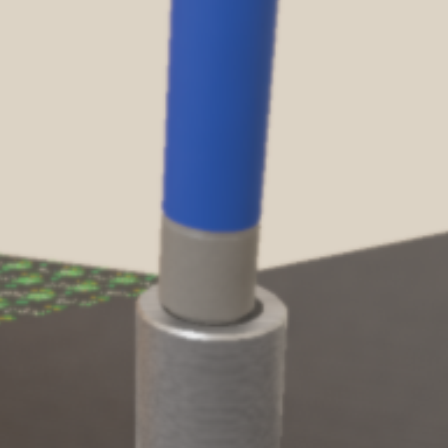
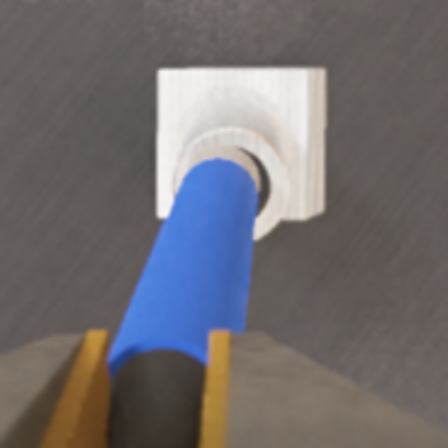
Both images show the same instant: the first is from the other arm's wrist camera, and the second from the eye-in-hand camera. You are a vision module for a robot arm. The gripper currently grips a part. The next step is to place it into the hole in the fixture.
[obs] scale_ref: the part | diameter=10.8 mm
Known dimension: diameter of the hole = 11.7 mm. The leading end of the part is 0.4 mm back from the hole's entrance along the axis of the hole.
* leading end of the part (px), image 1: (205, 306)
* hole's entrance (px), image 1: (212, 304)
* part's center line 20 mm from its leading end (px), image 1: (216, 139)
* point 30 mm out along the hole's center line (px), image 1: (219, 44)
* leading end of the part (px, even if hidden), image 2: (222, 180)
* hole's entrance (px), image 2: (230, 186)
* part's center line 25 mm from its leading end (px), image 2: (212, 219)
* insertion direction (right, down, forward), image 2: [0.01, 0.01, 1.00]
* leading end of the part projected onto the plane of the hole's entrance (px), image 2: (222, 180)
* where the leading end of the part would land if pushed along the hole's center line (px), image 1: (205, 309)
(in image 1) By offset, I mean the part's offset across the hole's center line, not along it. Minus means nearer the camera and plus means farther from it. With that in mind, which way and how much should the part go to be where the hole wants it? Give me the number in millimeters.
+1.3 mm
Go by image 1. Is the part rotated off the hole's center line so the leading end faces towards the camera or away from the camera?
away
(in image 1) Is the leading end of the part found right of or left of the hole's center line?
left
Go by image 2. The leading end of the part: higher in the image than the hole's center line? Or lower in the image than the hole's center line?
higher
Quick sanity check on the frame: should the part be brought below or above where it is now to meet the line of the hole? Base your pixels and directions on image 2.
Below
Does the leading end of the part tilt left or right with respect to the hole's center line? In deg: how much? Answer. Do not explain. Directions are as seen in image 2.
2° right
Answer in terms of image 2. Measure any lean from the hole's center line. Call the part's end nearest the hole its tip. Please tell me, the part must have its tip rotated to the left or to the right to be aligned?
To the left.
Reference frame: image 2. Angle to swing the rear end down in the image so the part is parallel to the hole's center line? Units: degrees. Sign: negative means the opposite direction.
-2
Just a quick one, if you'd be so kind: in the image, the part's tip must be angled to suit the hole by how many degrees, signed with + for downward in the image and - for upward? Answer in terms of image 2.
+2°
